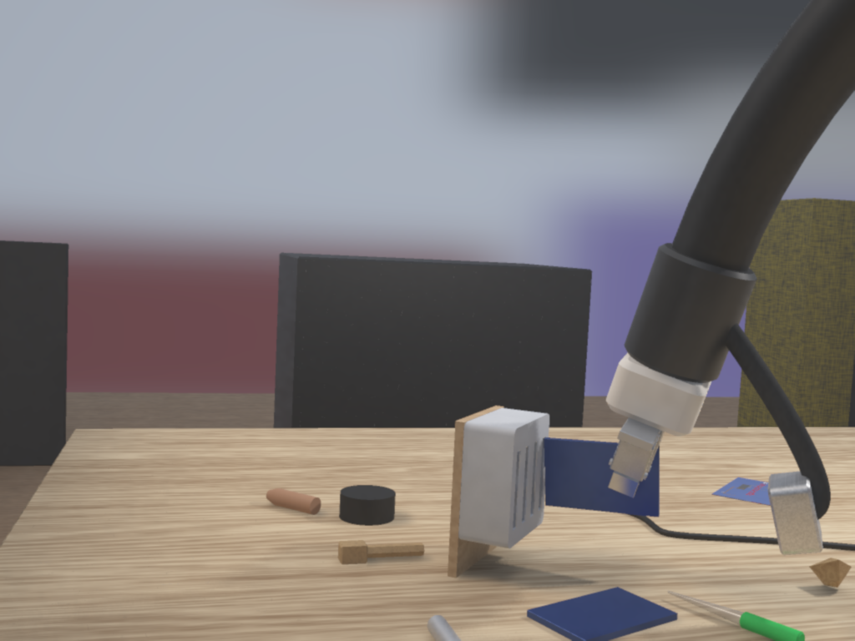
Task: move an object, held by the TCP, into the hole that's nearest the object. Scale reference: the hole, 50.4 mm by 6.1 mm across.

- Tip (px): (545, 471)
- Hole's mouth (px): (542, 473)
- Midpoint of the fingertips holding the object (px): (623, 487)
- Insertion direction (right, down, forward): [-0.91, -0.08, 0.42]
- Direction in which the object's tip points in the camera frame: [-0.93, -0.03, 0.38]
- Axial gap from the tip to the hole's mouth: 0.24 cm
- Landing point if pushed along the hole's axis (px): (542, 471)
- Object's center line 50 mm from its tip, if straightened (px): (616, 482)
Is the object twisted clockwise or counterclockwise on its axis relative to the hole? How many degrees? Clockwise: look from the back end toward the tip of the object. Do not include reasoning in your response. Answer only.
Counterclockwise, 7°
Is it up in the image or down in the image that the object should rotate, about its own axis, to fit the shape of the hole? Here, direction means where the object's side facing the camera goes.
Up
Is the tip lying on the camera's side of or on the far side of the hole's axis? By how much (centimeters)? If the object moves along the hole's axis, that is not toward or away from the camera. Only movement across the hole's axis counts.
Unclear from this view: probably between 0.60 cm to the camera's side and 0.50 cm to the far side. I'd look again from closer, or from another side.
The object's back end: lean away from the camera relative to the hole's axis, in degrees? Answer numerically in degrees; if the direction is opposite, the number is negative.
2
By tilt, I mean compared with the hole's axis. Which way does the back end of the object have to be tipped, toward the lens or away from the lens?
Toward the lens
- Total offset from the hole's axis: 0.21 cm
